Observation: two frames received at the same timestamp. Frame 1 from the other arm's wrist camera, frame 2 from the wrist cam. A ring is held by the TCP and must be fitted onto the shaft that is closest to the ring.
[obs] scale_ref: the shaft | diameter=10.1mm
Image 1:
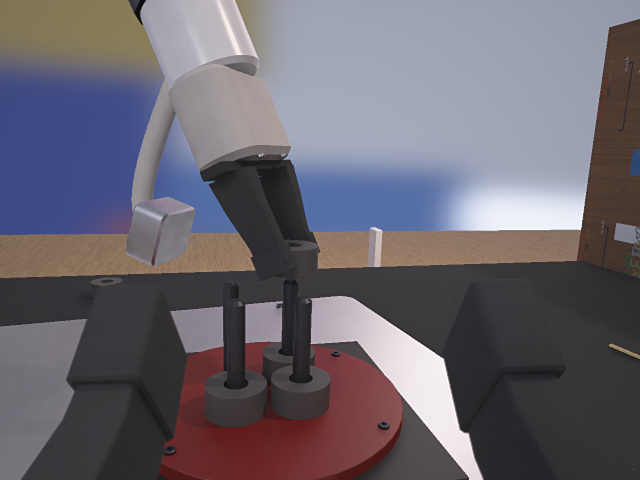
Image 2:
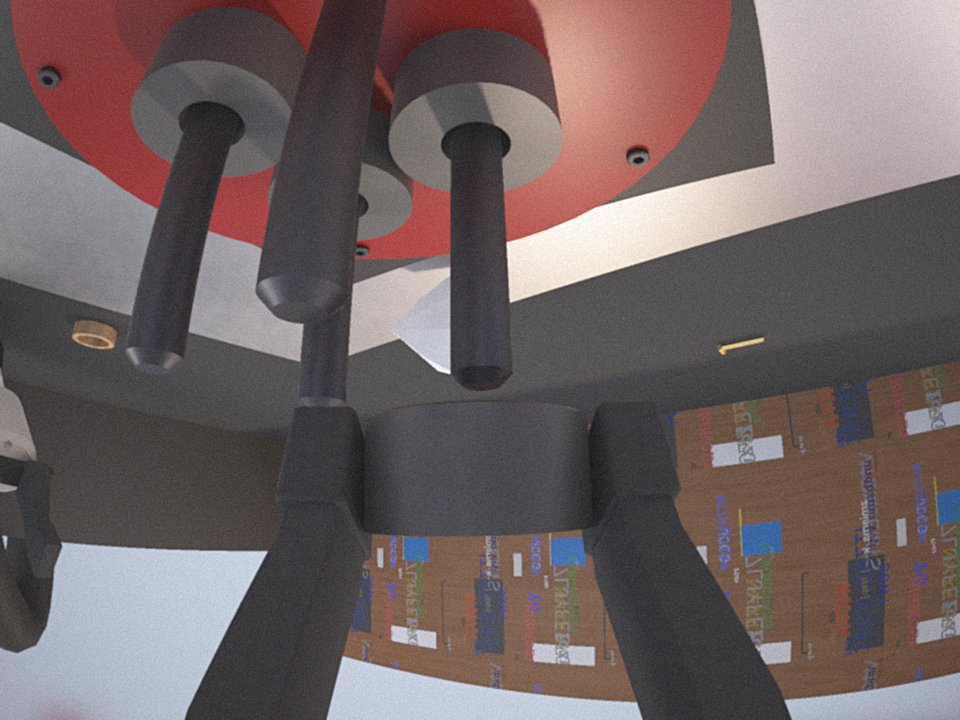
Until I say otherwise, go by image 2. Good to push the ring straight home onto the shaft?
Yes. It's lined up and straight, so push it straight on.
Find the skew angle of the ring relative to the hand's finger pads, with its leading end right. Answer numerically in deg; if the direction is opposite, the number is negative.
0
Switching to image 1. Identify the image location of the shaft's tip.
(290, 279)
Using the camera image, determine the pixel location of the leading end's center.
(290, 270)
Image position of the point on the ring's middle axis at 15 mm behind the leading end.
(291, 247)
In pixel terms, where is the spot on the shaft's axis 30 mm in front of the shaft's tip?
(291, 233)
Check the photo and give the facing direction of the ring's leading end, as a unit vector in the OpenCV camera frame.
[-0.04, 0.98, 0.19]
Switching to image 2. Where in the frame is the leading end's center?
(476, 423)
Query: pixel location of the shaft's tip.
(481, 386)
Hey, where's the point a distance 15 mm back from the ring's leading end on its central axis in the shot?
(478, 519)
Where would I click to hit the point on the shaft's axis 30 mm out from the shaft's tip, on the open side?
(486, 577)
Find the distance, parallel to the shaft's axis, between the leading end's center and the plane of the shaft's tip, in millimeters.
6.0 mm
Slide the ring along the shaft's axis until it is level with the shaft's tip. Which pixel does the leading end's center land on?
(475, 386)
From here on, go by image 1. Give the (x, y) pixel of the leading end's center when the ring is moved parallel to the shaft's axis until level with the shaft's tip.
(290, 280)
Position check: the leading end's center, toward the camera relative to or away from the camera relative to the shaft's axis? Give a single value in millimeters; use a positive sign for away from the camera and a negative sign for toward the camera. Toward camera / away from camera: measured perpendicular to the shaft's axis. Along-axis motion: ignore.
-1.0
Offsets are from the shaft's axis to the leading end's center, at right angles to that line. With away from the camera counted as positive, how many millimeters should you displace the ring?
1.0 mm
